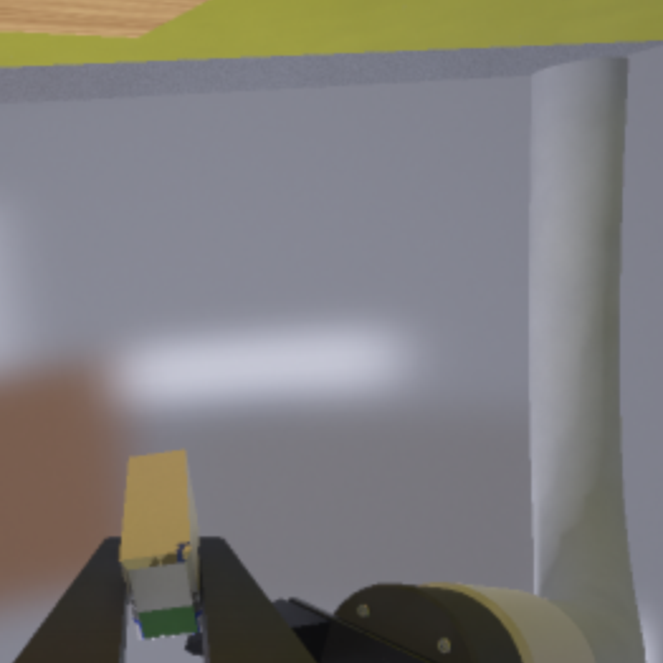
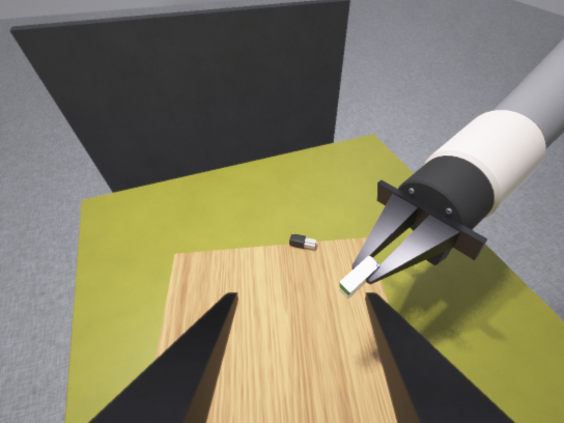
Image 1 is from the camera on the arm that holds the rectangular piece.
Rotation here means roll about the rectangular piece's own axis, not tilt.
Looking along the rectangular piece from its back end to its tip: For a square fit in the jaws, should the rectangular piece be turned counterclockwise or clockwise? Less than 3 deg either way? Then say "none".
clockwise

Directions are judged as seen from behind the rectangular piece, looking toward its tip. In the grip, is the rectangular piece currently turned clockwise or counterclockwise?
counterclockwise

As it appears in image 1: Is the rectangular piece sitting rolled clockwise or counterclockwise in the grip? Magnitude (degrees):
counterclockwise, 10 deg

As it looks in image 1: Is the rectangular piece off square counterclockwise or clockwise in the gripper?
counterclockwise
